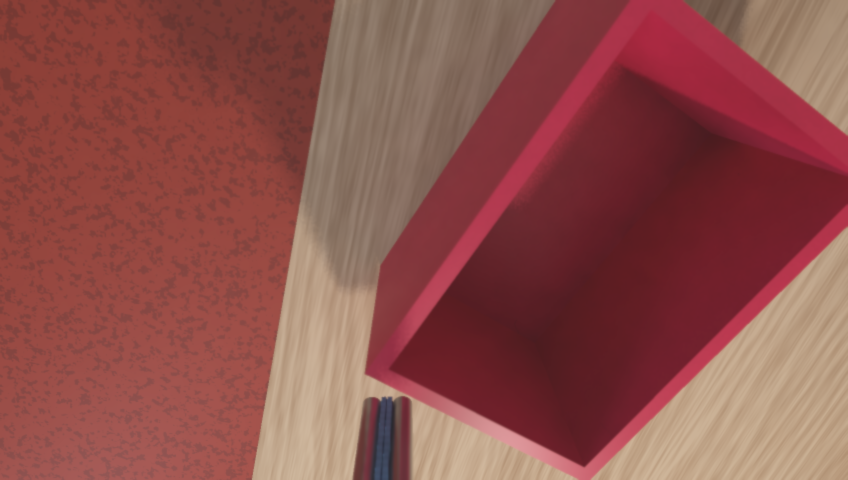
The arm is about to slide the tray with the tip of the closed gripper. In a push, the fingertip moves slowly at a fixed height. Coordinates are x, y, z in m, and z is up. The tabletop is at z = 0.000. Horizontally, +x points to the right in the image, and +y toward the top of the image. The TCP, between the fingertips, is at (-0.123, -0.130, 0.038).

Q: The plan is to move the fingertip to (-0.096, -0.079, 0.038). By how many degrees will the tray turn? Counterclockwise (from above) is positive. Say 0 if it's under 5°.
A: -18
